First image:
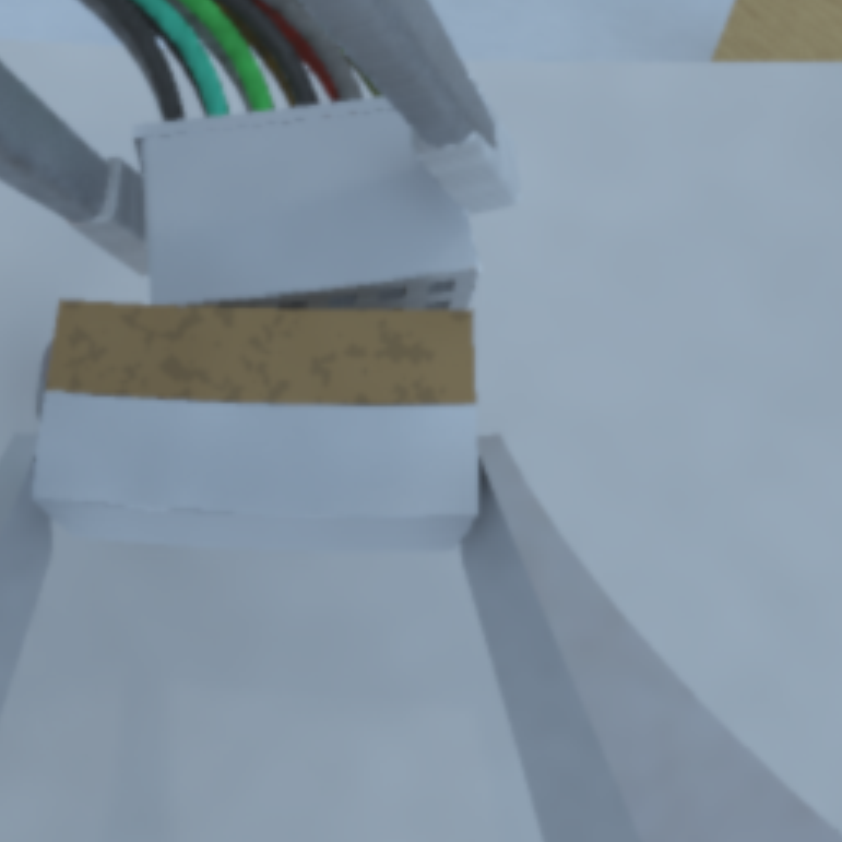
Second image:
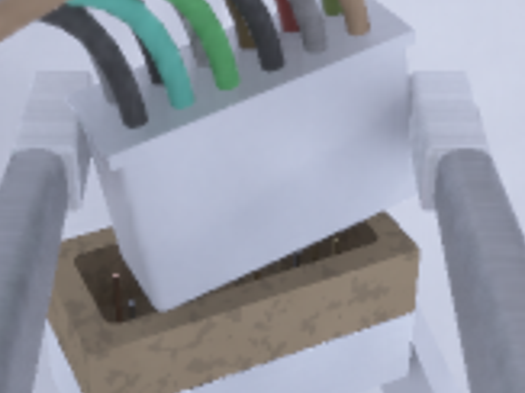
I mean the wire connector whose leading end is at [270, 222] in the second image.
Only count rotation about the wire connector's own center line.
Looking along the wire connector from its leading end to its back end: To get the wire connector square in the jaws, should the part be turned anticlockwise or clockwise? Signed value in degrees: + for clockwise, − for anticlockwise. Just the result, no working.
-26.3
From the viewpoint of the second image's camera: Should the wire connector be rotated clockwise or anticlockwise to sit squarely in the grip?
Clockwise
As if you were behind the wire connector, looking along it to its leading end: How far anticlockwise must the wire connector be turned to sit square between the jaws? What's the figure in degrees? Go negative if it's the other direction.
-26.3
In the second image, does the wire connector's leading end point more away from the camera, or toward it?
Away
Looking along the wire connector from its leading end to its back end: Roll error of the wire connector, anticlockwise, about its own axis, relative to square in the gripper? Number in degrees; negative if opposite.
-26.3
